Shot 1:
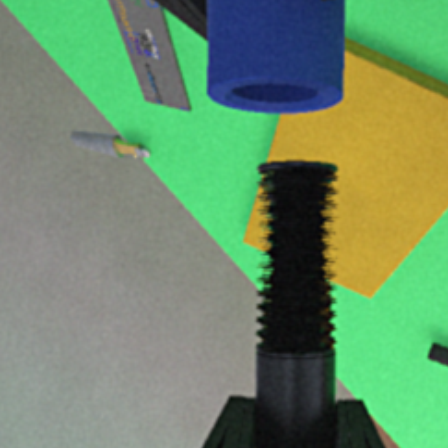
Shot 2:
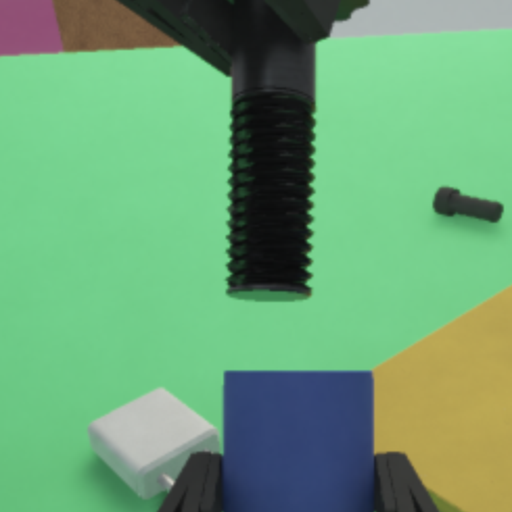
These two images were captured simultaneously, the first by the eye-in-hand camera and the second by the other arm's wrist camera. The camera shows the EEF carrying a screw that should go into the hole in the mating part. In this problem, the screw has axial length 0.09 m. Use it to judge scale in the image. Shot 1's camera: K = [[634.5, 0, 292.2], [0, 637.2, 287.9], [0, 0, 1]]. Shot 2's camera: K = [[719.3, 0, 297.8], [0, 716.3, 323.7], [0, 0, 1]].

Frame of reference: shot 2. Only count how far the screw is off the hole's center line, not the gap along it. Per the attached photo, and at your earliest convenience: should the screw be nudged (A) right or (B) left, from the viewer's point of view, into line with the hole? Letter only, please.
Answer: A

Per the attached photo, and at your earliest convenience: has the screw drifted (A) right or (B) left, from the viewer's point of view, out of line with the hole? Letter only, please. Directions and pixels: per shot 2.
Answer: B

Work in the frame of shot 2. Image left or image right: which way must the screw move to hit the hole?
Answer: Image right

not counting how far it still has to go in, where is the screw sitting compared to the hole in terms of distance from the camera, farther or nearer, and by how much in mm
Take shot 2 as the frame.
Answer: farther, 1.3 mm

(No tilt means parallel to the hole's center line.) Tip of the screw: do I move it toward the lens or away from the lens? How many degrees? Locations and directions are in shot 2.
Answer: Away from the lens, 2°

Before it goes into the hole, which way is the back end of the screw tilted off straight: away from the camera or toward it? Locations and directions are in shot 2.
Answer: The back end is tilted 2° away from the camera.

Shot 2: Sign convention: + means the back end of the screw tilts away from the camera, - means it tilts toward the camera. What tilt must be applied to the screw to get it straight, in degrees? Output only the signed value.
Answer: -2
